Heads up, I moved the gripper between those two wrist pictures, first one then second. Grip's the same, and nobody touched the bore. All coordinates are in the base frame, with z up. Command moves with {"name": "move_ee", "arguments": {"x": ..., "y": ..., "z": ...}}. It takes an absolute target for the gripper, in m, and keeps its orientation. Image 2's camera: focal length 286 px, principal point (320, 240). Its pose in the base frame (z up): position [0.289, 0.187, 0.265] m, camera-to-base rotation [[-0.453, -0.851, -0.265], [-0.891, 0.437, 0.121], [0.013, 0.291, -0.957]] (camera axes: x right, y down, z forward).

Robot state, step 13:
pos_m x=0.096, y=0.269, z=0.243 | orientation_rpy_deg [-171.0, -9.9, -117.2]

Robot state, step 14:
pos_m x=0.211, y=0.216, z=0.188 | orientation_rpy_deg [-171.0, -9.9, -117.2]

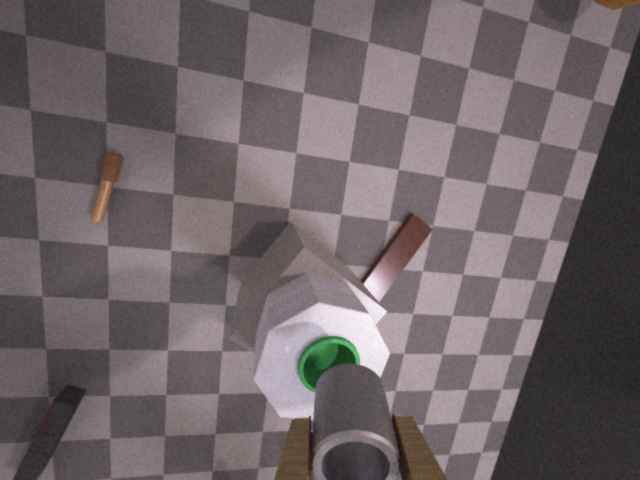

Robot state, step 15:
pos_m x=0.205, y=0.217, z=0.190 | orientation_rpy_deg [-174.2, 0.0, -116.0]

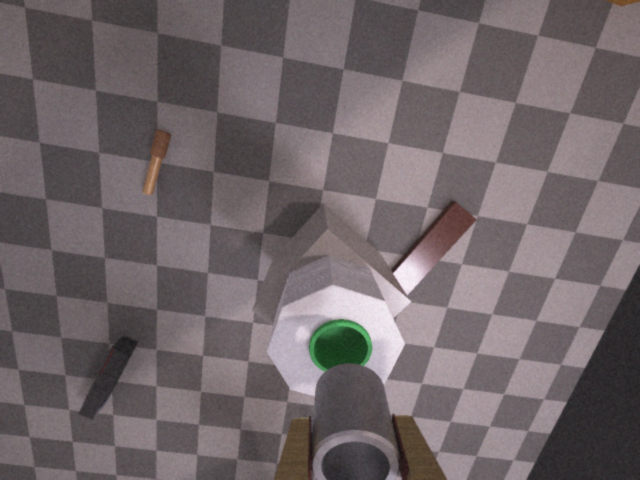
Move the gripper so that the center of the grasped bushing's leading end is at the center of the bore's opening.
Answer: {"name": "move_ee", "arguments": {"x": 0.199, "y": 0.221, "z": 0.155}}
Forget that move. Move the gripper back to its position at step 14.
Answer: {"name": "move_ee", "arguments": {"x": 0.211, "y": 0.216, "z": 0.188}}
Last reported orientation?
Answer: [-174.2, 0.0, -116.0]
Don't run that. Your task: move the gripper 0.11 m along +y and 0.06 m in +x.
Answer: {"name": "move_ee", "arguments": {"x": 0.265, "y": 0.327, "z": 0.190}}
